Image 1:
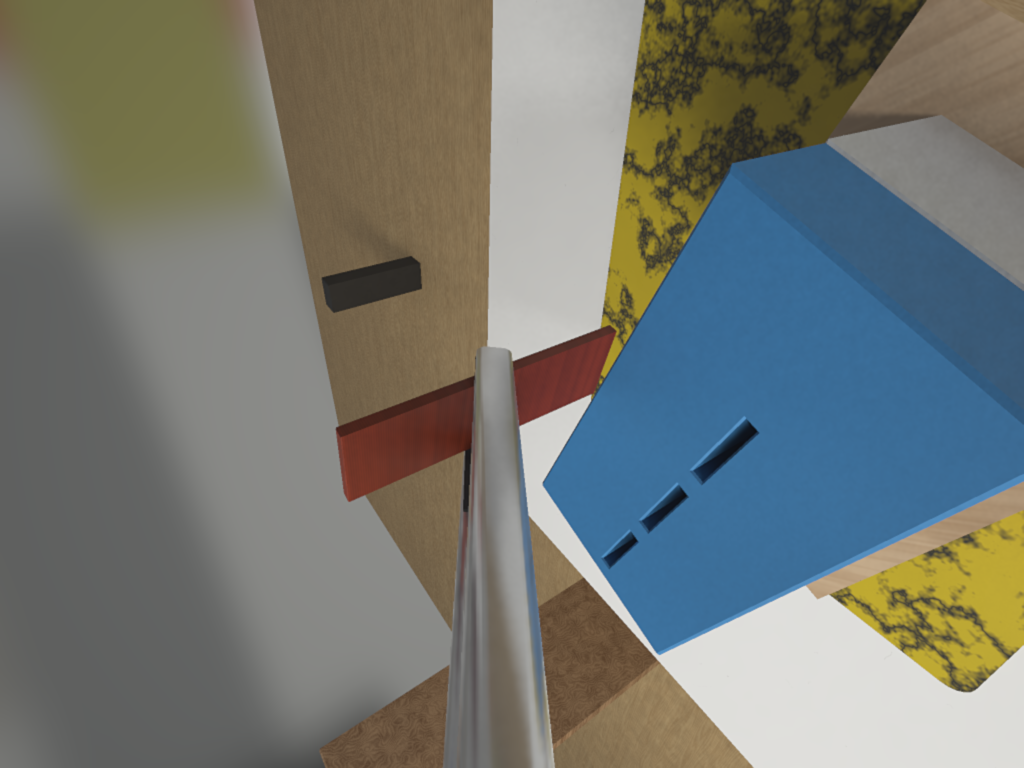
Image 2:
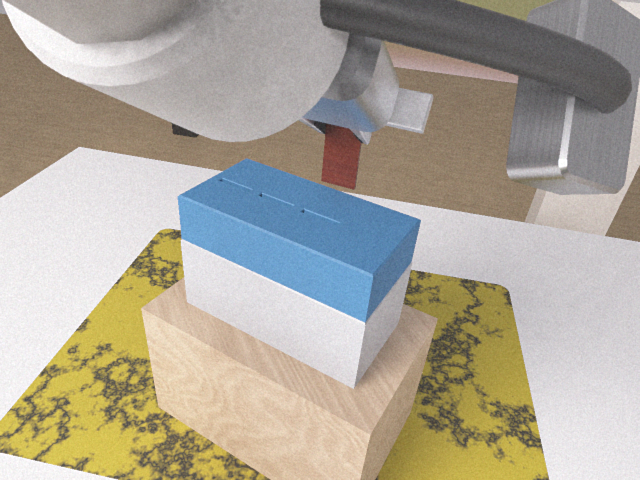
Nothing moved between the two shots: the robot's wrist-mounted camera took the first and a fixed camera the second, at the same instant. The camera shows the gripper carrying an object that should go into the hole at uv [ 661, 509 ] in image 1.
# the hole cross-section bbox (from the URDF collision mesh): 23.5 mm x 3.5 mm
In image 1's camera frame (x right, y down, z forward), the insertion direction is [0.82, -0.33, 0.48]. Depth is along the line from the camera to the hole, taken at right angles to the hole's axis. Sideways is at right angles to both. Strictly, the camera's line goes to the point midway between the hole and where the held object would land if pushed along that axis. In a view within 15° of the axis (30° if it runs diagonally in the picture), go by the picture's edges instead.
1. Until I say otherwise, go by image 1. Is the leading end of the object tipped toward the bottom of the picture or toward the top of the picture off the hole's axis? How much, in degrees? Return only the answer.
0°
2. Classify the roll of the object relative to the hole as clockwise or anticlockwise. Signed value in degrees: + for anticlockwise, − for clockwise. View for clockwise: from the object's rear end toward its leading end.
+8
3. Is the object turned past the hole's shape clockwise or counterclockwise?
counterclockwise
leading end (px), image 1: [602, 360]
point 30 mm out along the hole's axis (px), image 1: [576, 563]
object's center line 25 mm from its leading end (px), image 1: [524, 392]
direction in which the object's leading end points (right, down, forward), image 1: [0.82, -0.33, 0.48]
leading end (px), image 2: [338, 184]
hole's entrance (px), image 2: [275, 200]
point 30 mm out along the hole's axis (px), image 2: [277, 154]
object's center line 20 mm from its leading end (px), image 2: [341, 156]
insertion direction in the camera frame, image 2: [-0.08, 0.82, 0.57]
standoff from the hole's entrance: 3 mm
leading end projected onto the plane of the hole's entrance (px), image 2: [337, 188]
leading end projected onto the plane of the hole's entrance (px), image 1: [609, 357]
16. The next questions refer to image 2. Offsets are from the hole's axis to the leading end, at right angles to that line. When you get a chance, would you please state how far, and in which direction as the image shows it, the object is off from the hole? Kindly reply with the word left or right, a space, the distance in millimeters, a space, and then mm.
right 38 mm
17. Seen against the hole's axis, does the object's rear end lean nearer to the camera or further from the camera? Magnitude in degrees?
0°
